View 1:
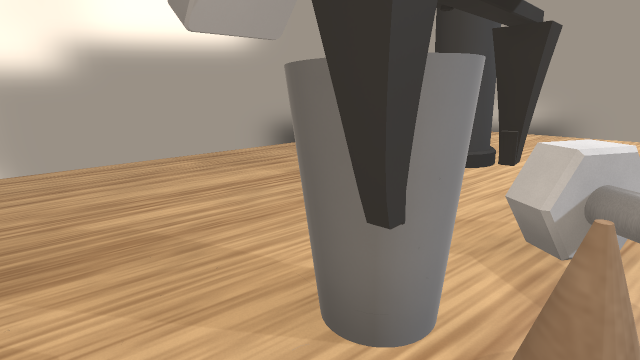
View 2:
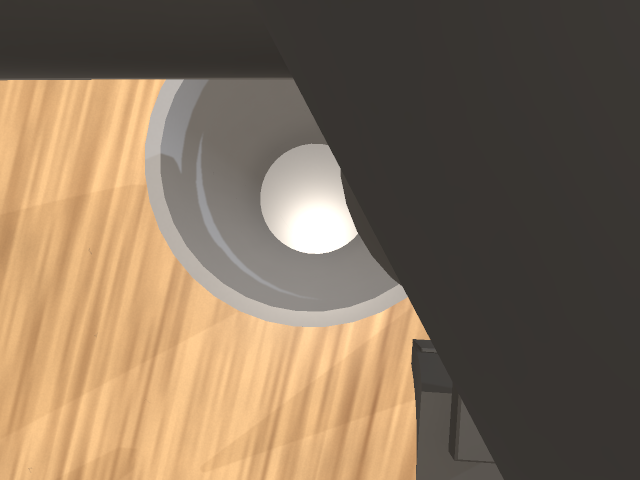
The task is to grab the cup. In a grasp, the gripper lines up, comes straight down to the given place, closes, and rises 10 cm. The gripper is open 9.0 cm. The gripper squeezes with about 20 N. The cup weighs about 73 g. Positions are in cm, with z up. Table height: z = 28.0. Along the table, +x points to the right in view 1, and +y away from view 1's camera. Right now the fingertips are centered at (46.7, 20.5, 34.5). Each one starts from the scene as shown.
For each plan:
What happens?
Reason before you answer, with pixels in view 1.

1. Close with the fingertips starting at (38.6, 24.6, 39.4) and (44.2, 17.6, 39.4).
Open fingertips: (246, 57) and (422, 24)
Their height above the table: 11.4 cm
Way in: clear.
Between the pads: nothing. They close 0.5 cm short of it.
Answer: The fingers miss it, and close on air.

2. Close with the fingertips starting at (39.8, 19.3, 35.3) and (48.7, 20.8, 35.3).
Open fingertips: (260, 175) and (518, 159)
Their height above the table: 7.3 cm
Way in: clear.
The fingers overlap it by 3.5 cm from their tips.
They meet a corner or a slope.
That's too steep for friction to hold.
Answer: It slips out as the fingers close.

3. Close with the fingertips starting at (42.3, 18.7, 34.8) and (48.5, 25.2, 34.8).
Open fingertips: (342, 194) and (464, 153)
Their height above the table: 6.8 cm
Way in: clear.
The fingers overlap it by 4.1 cm from their tips.
Width at the pads: 6.9 cm
Once gripped, the pads press on it about 20° from head-on.
Weight: about 73 g
Center of mass: (378, 200), 1.7 cm horizontally from the middle of where it's gripped
The pads can hold that.
Answer: It's held firmly, and lifts cleanly.

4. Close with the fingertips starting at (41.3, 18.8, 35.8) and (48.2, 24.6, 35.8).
Open fingertips: (308, 163) and (463, 134)
Their height above the table: 7.8 cm
Way in: clear.
The fingers overlap it by 3.1 cm from their tips.
Width at the pads: 7.0 cm
Once gripped, the pads press on it about 10° from head-on.
Weight: about 73 g
Center of mass: (378, 200), 1.5 cm horizontally from the middle of where it's gripped
The pads can hold that.
Answer: It's held firmly, and lifts cleanly.

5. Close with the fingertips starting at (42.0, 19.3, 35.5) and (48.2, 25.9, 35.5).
Open fingertips: (330, 167) and (453, 136)
Their height above the table: 7.5 cm
Way in: clear.
The fingers overlap it by 3.3 cm from their tips.
Width at the pads: 7.1 cm
Once gripped, the pads press on it head-on.
Weight: about 73 g
Center of mass: (378, 200), 1.1 cm horizontally from the middle of where it's gripped
The pads can hold that.
Answer: It's held firmly, and lifts cleanly.

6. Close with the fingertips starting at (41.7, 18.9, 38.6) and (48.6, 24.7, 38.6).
Open fingertips: (319, 64) and (476, 69)
Their height above the table: 10.6 cm
Way in: clear.
The fingers overlap it by 0.3 cm from their tips.
Width at the pads: 6.8 cm
Once gripped, the pads press on it about 20° from head-on.
Weight: about 73 g
Center of mass: (378, 200), 1.9 cm horizontally from the middle of where it's gripped
The pads can hold that.
Answer: It's held firmly, and lifts cleanly.
